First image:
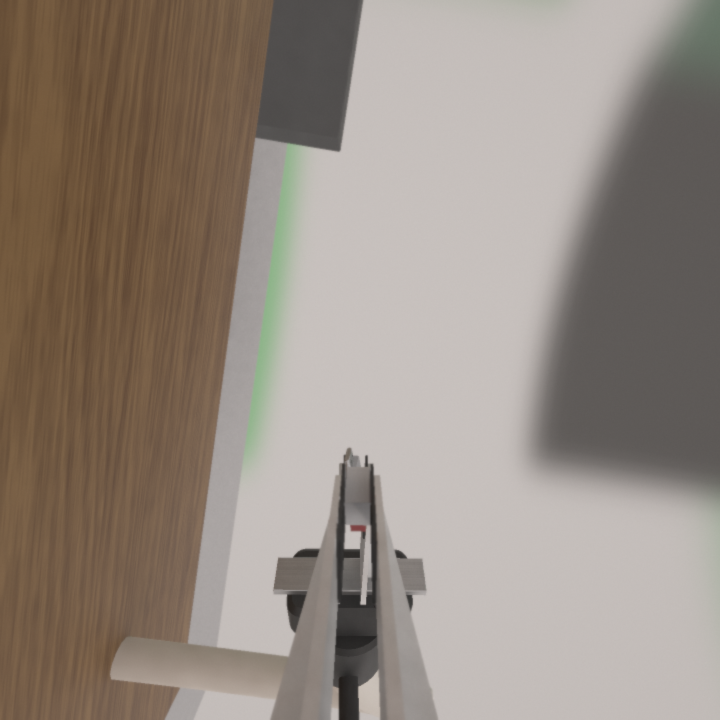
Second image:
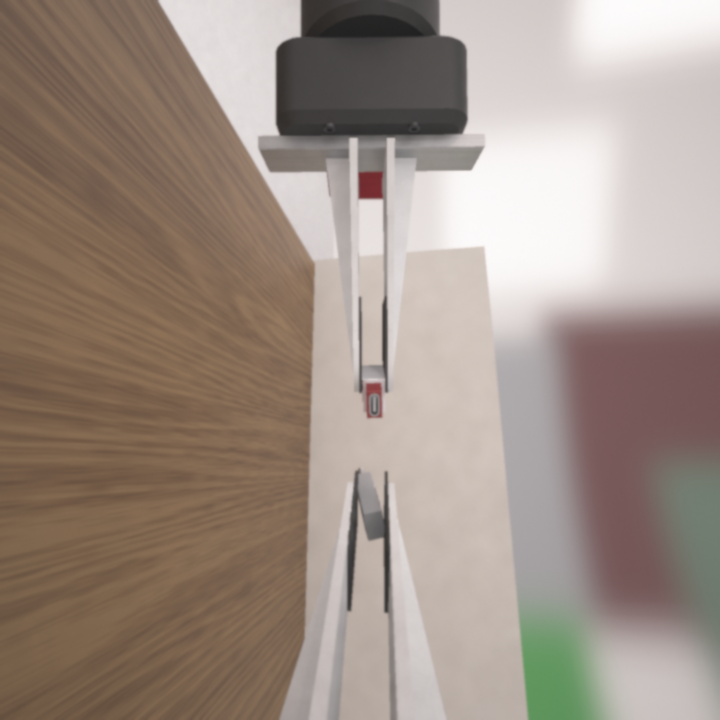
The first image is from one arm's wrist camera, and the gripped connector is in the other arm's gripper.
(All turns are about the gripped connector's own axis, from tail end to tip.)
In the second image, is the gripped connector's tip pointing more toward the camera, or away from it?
Away
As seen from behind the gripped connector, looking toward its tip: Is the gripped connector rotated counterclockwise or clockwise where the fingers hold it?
Counterclockwise
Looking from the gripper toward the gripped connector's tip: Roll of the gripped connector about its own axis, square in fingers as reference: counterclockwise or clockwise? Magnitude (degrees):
9° counterclockwise
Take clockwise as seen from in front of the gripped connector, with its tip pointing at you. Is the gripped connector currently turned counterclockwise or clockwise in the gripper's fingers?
Clockwise
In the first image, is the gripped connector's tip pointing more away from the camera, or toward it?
Toward
